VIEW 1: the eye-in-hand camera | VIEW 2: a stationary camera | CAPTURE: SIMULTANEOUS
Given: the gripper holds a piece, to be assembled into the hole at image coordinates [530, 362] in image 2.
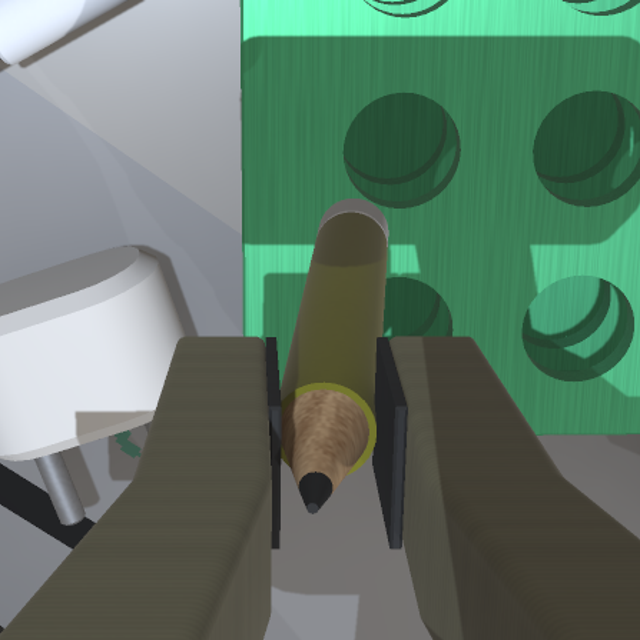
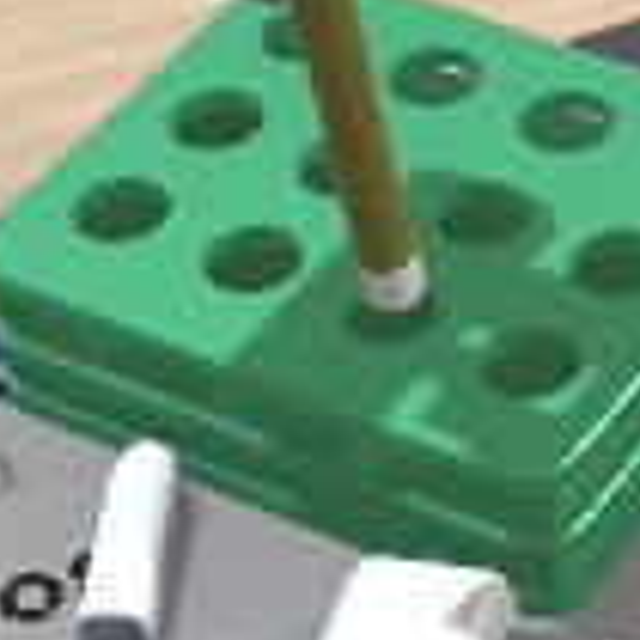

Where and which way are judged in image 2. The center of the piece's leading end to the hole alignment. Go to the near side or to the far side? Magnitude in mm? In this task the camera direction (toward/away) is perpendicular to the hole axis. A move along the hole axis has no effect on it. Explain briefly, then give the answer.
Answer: Image 2: leading end at (395, 292), hole at (530, 362)
Image 1: leading end at (353, 230), hole at (396, 330)
Let g be the gap along the axis, d the offset away from image 2's camera, and s the offset to the right in image 2
s ≈ -19.0 mm
In image 2 it looks 12.7 mm out along the axis: 0.74 g + 0.67 d + 0.02 s = 12.7
In image 1 it looks -1.5 mm across the axis (right is positive): 0.94 d + 0.34 s = -1.5
Solving: g = 12.9 mm, d = 5.3 mm
Answer: 5.3 mm to the near side

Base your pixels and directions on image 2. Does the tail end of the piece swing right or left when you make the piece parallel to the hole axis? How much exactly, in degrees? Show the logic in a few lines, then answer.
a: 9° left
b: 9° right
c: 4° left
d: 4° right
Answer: Leading end at (395, 292)
50 mm back along its center line: (334, 48)
If it were straight, that would be at (358, 27)
The difference has a component of 26.7 px left
At about 7.12 px/mm, that's 26.7 / 7.12 = 3.8 mm
Its tail end leans asin(3.8 / 50) = 4° that way, so its leading end points right
Answer: d

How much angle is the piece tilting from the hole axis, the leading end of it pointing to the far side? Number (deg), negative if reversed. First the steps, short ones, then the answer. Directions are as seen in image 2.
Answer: If it were straight, the piece would be seen about 49° from end-on
It's seen about 45° from end-on
Its tail end leans 49 - 45 = 4° to the near side, so its leading end points to the far side
Answer: +4

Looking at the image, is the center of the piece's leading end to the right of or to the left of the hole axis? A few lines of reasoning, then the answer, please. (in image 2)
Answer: Leading end at (395, 292), hole at (530, 362)
Gap along the axis ≈ 12.7 mm
Pushed straight in, it lands at (404, 354)
Its miss has a component of 124.3 px left
Scale that way ≈ 6.53 px/mm
Offset = 124.3 / 6.53 = 19.0 mm
Answer: Left

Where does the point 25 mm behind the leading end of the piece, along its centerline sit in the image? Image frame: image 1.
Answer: (346, 283)

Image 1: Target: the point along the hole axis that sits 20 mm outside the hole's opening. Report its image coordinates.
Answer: (411, 379)

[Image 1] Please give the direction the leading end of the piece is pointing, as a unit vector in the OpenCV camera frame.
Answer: [0.11, -0.34, 0.93]

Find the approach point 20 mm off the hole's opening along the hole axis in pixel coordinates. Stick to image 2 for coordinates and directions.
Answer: (520, 264)

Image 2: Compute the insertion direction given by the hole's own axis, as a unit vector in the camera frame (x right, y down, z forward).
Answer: [0.05, 0.71, 0.70]

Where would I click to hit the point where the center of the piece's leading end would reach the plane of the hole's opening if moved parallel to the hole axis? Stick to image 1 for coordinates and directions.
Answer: (347, 207)
